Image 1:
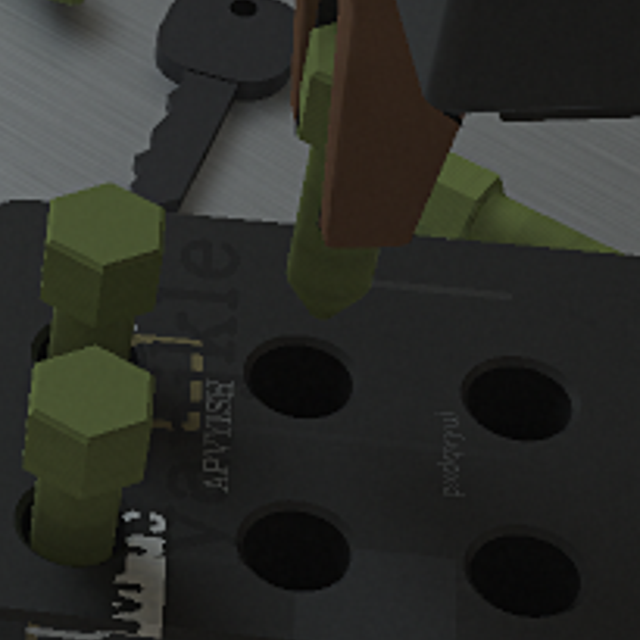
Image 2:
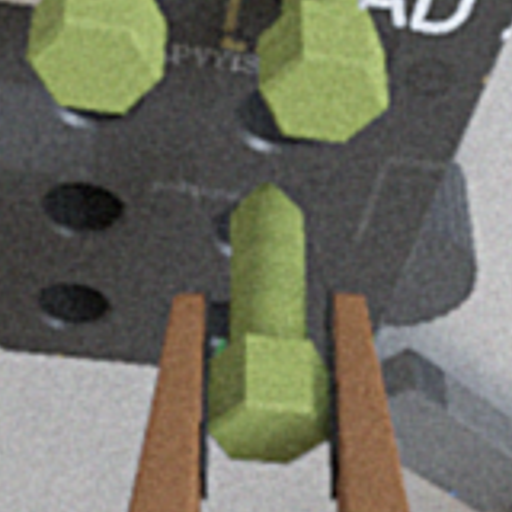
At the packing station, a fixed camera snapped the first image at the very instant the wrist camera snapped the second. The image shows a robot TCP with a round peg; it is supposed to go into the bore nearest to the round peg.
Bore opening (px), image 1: (302, 376)
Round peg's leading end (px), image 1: (321, 310)
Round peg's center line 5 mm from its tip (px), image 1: (329, 272)
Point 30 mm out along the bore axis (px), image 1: (352, 142)
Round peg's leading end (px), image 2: (266, 189)
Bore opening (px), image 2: (281, 119)
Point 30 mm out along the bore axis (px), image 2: (283, 336)
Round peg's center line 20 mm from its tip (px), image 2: (267, 341)
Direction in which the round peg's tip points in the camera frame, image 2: [-0.01, -0.79, 0.61]
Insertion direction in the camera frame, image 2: [0.00, -0.79, 0.61]
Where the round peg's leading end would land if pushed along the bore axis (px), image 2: (266, 119)
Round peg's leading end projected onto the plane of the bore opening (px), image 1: (304, 390)

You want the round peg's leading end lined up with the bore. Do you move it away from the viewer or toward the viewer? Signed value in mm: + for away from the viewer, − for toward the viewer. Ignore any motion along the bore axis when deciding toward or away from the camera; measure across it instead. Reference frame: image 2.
0

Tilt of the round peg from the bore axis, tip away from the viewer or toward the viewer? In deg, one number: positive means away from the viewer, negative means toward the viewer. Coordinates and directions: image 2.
0
